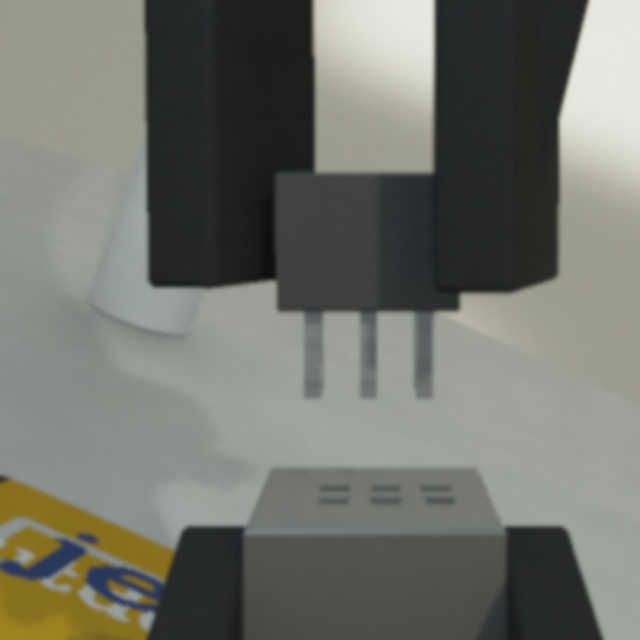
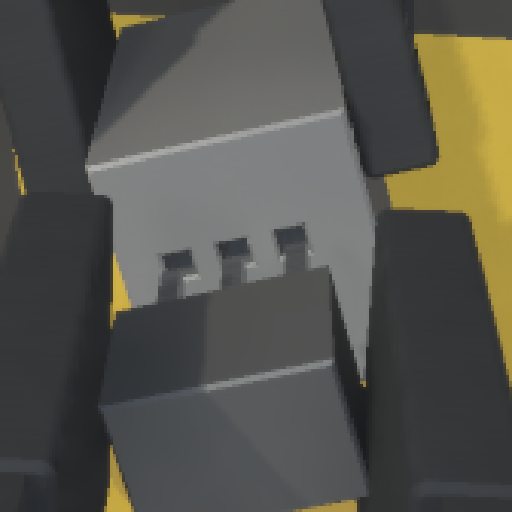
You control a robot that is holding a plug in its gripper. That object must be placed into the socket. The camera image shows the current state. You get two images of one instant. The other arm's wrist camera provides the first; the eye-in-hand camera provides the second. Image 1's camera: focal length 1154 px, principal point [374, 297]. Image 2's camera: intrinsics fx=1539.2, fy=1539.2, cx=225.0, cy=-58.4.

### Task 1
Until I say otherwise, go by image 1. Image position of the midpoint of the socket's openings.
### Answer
[385, 493]
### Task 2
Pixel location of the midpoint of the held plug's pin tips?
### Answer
[368, 393]
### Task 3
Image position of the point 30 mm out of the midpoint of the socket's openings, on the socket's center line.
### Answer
[385, 186]
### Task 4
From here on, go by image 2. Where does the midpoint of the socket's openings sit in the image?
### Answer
[242, 279]
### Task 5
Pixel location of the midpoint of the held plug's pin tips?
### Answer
[243, 292]
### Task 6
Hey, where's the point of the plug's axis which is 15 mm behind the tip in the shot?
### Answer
[238, 406]
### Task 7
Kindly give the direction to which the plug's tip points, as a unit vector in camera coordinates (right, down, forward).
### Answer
[0.03, -0.32, 0.95]
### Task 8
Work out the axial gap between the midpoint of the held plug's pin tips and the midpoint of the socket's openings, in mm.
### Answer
10.6
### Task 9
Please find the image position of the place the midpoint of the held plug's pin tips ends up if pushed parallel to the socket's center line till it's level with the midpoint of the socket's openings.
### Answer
[245, 225]
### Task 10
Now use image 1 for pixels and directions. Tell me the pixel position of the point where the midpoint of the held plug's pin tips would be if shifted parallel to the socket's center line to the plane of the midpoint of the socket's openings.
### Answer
[369, 506]
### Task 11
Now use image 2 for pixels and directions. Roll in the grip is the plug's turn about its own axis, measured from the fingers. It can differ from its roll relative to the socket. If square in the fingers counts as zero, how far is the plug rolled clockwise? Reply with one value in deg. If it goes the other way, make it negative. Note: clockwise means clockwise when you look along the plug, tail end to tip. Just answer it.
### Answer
-17
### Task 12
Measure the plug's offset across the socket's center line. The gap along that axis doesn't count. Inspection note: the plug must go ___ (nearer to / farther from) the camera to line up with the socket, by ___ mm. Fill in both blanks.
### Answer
Farther from, 5.3 mm
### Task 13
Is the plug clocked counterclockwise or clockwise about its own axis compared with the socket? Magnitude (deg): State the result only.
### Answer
0 degrees
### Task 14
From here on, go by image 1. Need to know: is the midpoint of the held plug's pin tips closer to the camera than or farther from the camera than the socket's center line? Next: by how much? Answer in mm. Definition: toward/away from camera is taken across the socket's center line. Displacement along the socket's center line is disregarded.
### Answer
5.1 mm closer
